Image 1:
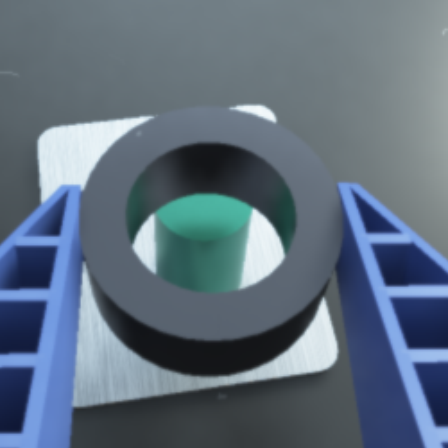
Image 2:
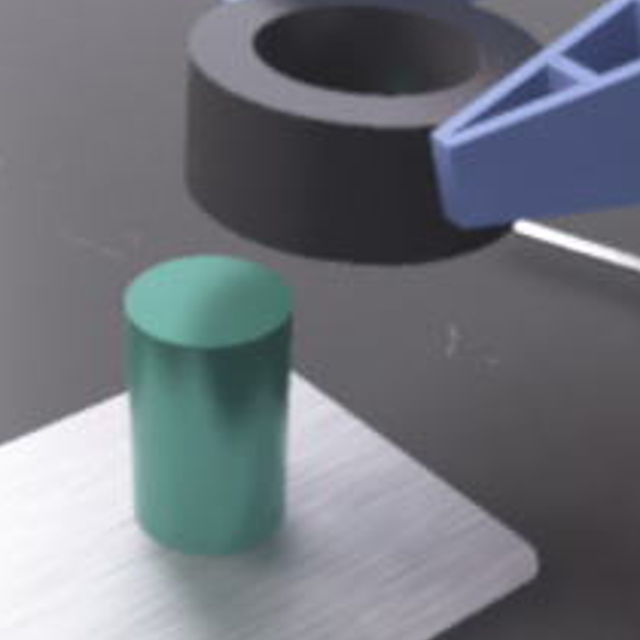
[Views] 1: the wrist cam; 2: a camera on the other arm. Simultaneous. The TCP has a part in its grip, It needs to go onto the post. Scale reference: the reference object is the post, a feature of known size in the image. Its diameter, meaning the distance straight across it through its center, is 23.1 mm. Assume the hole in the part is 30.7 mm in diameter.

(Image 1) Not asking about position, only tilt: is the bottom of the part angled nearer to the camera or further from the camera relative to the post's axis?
Further
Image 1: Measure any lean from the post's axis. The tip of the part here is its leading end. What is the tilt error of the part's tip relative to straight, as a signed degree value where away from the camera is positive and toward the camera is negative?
+3°
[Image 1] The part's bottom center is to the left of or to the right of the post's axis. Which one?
Right
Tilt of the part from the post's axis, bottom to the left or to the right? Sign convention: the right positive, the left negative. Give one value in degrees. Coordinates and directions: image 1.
0
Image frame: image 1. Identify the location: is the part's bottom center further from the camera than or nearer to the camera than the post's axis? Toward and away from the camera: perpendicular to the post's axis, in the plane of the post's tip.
Nearer
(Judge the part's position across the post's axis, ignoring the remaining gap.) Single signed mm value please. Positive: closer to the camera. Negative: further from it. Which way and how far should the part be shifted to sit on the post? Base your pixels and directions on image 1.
-23.0
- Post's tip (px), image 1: [203, 196]
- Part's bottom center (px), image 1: [207, 260]
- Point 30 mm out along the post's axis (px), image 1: [208, 114]
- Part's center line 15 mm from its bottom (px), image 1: [210, 225]
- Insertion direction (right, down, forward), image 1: [-0.03, 0.57, 0.82]
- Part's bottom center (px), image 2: [354, 180]
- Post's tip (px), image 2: [208, 299]
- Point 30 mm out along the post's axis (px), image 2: [207, 99]
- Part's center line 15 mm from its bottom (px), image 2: [364, 80]
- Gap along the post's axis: 12.5 mm
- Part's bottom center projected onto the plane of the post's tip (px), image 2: [350, 257]
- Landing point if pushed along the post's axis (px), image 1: [205, 288]
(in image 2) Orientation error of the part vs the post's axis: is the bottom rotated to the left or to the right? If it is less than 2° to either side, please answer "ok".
Left
